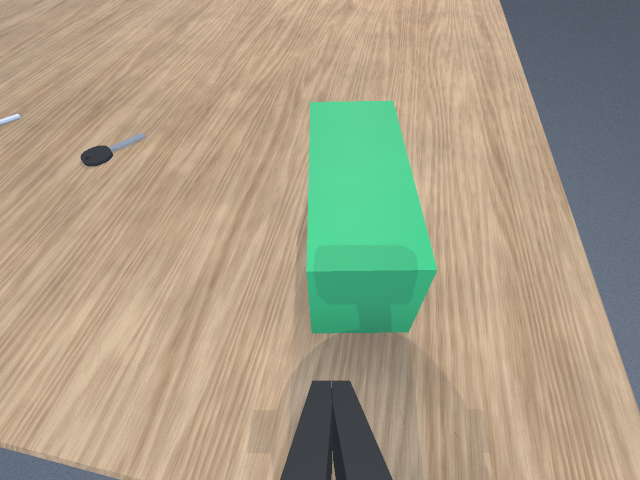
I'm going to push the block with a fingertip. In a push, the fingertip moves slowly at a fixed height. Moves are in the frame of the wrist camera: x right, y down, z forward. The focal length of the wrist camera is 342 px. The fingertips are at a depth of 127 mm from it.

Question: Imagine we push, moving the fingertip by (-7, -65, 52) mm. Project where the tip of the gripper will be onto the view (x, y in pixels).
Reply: (315, 232)

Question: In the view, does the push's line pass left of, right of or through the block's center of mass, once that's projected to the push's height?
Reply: Left of it

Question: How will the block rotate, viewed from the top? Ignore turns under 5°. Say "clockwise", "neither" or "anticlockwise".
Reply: clockwise

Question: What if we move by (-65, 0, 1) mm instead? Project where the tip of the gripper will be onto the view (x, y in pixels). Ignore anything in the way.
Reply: (158, 403)

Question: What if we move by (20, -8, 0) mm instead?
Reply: (385, 384)
